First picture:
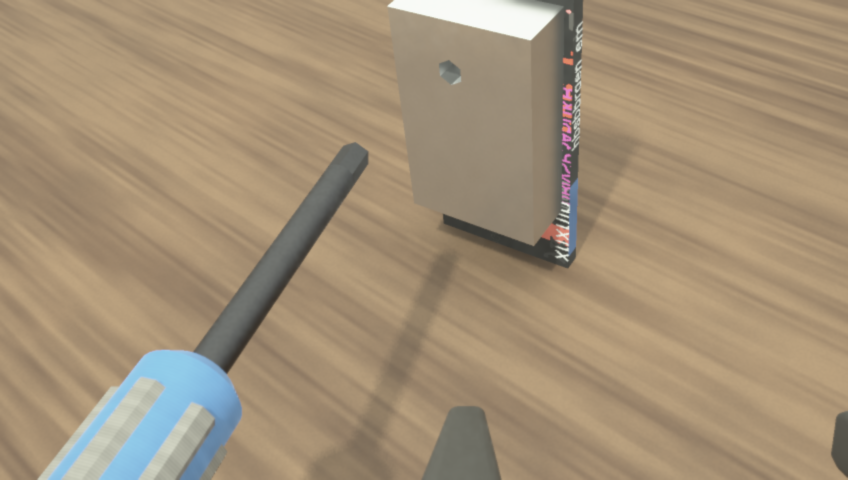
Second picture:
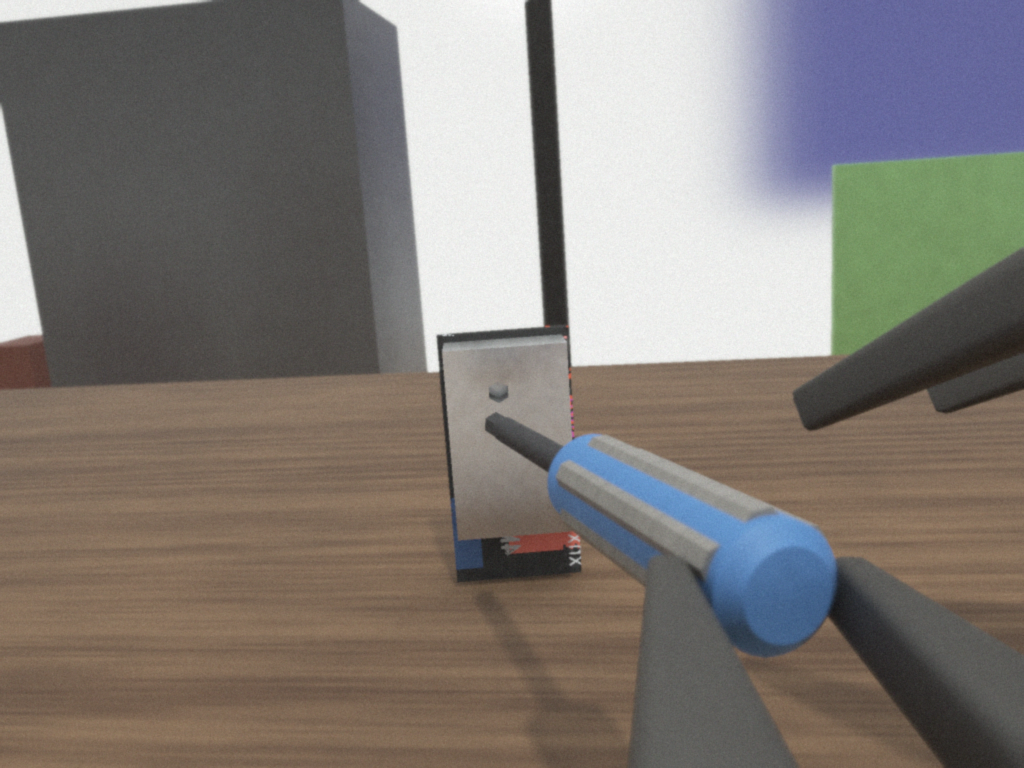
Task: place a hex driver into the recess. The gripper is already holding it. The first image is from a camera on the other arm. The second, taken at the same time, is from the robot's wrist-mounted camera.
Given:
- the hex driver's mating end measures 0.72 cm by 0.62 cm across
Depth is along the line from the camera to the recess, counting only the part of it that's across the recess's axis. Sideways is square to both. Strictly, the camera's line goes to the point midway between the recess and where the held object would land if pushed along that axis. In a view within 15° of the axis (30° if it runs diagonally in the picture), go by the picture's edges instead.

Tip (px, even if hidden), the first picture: (356, 153)
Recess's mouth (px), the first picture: (450, 72)
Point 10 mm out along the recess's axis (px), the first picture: (428, 92)
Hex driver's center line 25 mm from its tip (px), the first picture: (311, 217)
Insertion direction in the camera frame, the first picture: [0.55, -0.61, 0.58]
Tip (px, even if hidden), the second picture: (495, 423)
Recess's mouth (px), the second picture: (498, 392)
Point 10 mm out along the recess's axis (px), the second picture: (499, 399)
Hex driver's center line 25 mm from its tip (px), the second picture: (520, 438)
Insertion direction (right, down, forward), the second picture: [-0.04, -0.21, 0.98]
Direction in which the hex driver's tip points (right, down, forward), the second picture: [-0.29, -0.12, 0.95]
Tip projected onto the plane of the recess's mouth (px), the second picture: (492, 394)
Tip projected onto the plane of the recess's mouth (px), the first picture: (443, 73)
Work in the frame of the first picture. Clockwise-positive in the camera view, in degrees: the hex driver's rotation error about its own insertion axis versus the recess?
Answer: 5°
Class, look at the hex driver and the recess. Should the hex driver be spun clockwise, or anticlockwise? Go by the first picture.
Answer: anticlockwise
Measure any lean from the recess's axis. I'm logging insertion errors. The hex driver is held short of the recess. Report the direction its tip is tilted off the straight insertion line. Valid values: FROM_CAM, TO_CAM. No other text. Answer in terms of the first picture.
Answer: FROM_CAM
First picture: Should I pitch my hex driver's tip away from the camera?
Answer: No.
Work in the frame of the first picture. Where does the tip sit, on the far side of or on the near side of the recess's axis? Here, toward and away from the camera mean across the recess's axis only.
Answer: Far side
